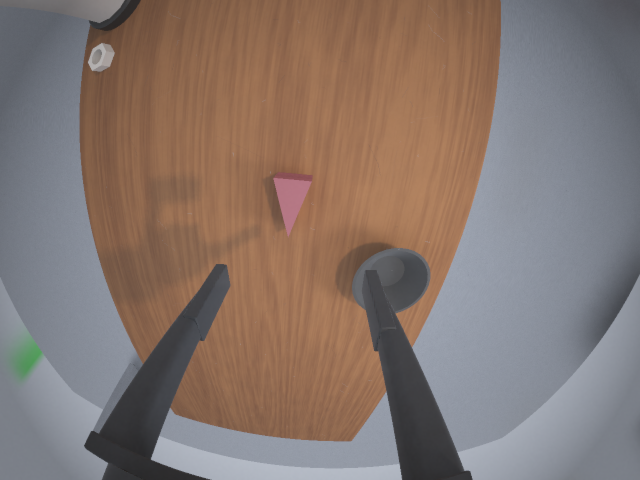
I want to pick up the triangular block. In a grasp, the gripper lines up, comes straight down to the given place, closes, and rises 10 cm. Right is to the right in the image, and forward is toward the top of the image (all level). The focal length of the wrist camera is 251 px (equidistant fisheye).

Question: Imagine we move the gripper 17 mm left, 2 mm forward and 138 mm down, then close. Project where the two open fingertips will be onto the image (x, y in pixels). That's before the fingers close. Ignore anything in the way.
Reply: (258, 194) and (323, 196)

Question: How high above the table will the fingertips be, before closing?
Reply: 20 mm

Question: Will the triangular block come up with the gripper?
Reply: Yes

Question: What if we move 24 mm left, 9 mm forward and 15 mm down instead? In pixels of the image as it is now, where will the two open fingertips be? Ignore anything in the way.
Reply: (195, 244) and (313, 248)

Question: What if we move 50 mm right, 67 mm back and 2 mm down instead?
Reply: (330, 361) and (425, 356)

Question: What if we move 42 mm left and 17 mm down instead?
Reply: (174, 256) and (279, 262)

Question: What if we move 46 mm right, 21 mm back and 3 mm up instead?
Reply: (324, 315) and (441, 312)

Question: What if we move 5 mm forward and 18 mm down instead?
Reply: (237, 249) and (358, 253)

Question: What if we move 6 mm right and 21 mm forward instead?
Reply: (234, 235) and (381, 239)

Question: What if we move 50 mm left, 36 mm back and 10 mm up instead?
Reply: (161, 330) and (263, 345)

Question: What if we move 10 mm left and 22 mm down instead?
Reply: (225, 253) and (339, 257)
